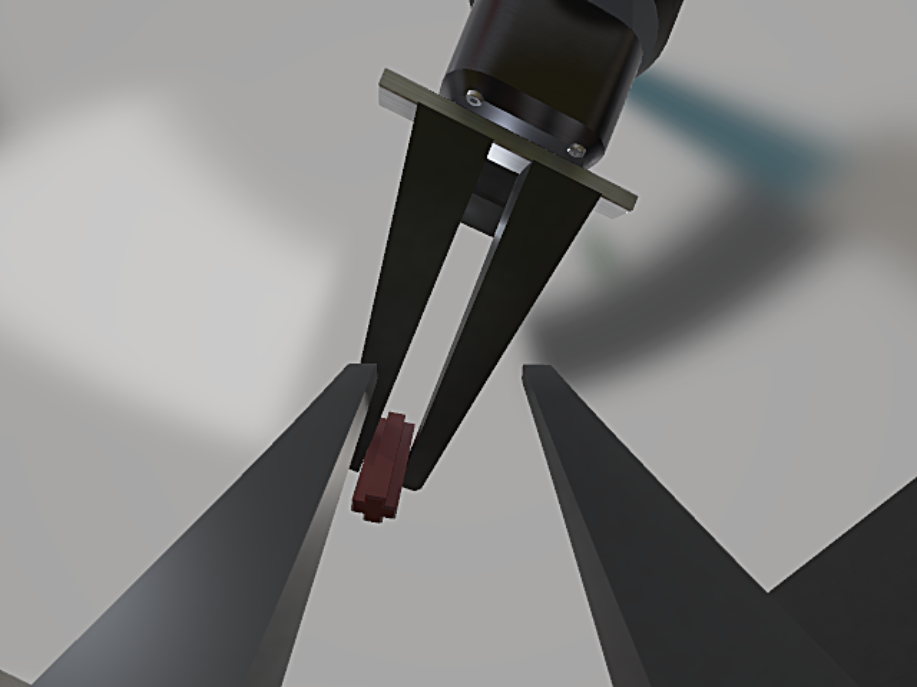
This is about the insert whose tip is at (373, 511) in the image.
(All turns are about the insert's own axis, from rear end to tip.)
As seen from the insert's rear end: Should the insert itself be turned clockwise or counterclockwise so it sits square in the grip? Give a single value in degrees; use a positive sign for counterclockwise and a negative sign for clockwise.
13
